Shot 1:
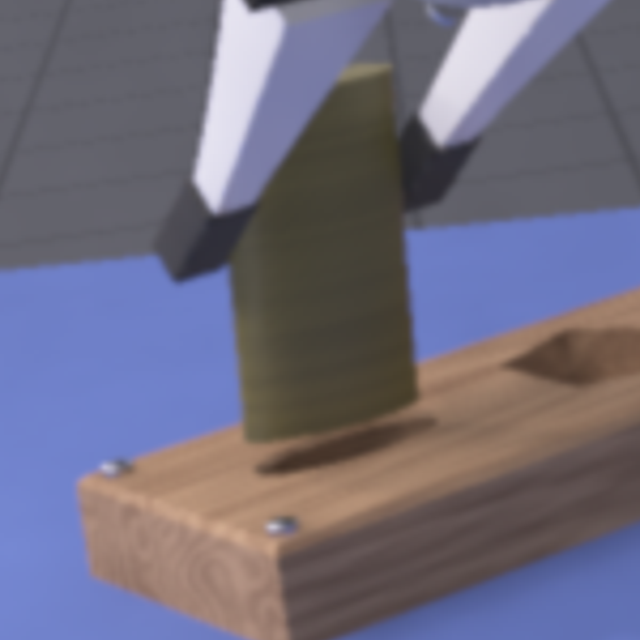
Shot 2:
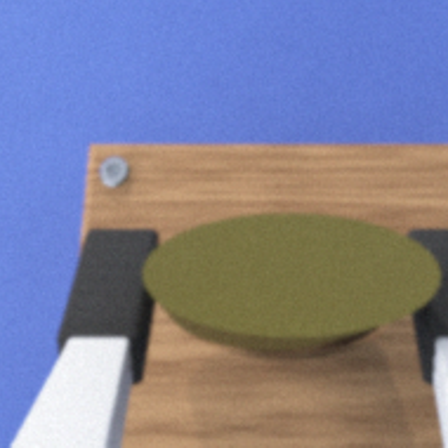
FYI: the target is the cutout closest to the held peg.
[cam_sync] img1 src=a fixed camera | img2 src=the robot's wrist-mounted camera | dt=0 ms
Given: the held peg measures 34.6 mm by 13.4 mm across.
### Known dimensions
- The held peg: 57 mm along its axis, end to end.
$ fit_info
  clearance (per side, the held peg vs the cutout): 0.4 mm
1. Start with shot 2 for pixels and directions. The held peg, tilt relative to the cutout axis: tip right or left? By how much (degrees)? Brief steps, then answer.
Tip at [270, 306]
50 mm back along its center line: [289, 279]
If it were straight, that would be at [265, 276]
The difference has a component of 23.8 px right
At about 8.19 px/mm, that's 23.8 / 8.19 = 2.9 mm
Its tail end leans asin(2.9 / 50) = 3° that way, so its tip points left
Answer: Left, 3°

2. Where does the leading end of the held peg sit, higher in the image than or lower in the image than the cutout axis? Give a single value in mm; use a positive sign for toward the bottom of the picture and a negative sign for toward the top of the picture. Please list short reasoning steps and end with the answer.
Tip at [270, 306], cutout at [286, 307]
Gap along the axis ≈ 5.0 mm
Pushed straight in, it lands at [270, 308]
Its miss has a component of 0.6 px toward the bottom of the picture
Scale that way ≈ 6.31 px/mm
Offset = 0.6 / 6.31 = 0.1 mm
Answer: +0.1

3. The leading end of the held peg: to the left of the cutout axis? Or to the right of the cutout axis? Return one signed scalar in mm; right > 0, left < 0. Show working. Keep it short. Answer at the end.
Tip at [270, 306], cutout at [286, 307]
Gap along the axis ≈ 5.0 mm
Pushed straight in, it lands at [270, 308]
Its miss has a component of 16.1 px left
Scale that way ≈ 5.77 px/mm
Offset = 16.1 / 5.77 = 2.8 mm
Answer: -2.8

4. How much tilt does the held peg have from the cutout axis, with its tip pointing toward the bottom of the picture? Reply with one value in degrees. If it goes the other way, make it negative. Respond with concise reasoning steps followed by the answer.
Tip at [270, 306]
50 mm back along its center line: [289, 279]
If it were straight, that would be at [265, 276]
The difference has a component of 2.7 px toward the bottom of the picture
At about 8.84 px/mm, that's 2.7 / 8.84 = 0.3 mm
Its tail end leans asin(0.3 / 50) = 0° that way
Answer: 0
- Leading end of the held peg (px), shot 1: [333, 418]
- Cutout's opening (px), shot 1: [350, 442]
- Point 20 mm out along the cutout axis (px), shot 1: [334, 327]
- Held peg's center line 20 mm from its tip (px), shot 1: [322, 301]
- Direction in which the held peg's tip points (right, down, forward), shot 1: [0.09, 0.98, 0.17]
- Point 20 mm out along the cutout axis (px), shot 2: [286, 298]
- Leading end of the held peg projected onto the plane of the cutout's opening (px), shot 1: [337, 447]
